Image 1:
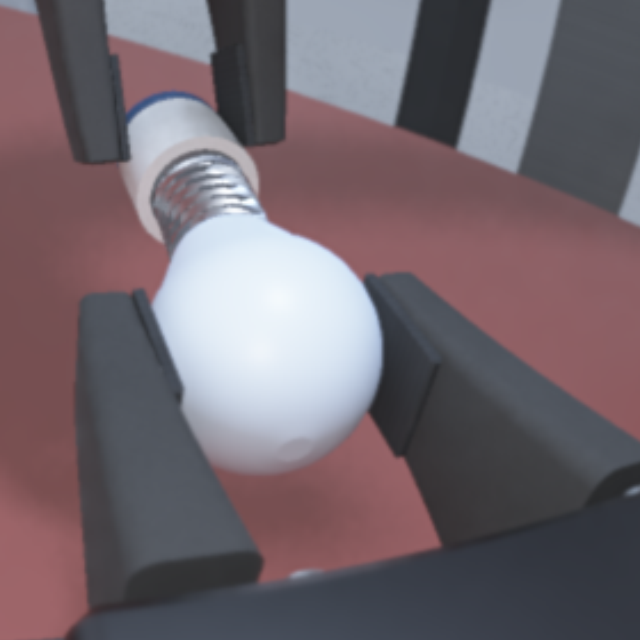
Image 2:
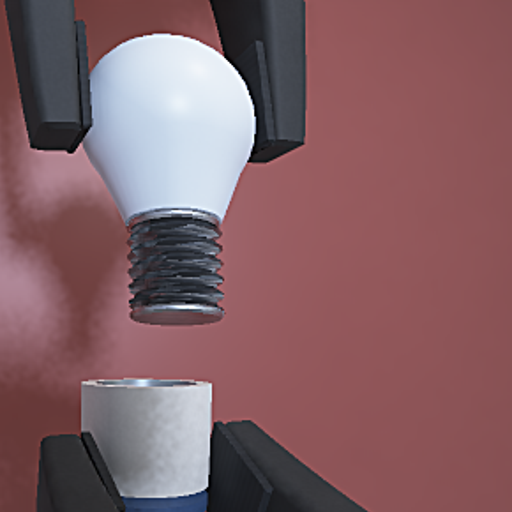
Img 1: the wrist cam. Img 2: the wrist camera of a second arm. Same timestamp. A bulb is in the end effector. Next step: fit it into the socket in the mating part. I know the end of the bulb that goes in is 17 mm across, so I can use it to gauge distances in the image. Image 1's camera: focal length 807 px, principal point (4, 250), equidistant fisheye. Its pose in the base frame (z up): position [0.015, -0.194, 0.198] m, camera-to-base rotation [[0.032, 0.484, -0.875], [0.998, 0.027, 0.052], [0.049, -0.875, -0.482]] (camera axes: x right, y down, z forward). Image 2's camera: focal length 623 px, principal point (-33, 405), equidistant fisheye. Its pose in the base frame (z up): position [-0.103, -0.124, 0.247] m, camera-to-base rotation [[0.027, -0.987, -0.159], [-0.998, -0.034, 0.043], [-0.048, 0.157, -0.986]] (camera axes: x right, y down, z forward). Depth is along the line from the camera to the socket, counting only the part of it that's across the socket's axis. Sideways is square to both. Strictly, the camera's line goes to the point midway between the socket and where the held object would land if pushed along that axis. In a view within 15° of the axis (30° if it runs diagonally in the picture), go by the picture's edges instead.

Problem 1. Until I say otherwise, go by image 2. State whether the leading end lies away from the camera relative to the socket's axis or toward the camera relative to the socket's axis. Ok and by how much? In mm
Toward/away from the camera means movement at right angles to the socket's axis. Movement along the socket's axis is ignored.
Toward, 4.7 mm
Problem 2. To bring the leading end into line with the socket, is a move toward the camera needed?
No
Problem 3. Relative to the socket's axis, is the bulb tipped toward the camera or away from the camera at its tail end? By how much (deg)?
Away, 7 degrees
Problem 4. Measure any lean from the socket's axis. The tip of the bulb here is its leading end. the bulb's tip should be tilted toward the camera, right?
no
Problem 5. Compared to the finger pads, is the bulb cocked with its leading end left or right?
Left
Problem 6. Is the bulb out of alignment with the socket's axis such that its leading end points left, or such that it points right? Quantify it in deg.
0 degrees
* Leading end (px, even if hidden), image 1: (200, 194)
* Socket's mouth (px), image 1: (198, 194)
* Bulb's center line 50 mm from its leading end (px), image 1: (288, 430)
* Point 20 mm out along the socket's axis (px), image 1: (232, 253)
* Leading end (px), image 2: (176, 319)
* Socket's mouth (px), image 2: (146, 382)
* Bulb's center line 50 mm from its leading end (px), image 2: (160, 61)
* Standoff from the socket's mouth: 11.1 mm
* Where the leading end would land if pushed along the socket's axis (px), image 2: (176, 384)
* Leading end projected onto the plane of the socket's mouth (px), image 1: (183, 165)
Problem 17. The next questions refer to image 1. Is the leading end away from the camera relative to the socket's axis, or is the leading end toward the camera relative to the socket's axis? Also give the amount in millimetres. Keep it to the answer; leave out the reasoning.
Toward, 7.1 mm
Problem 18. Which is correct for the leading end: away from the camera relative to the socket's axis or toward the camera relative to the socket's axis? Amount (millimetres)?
Toward, 7.1 mm
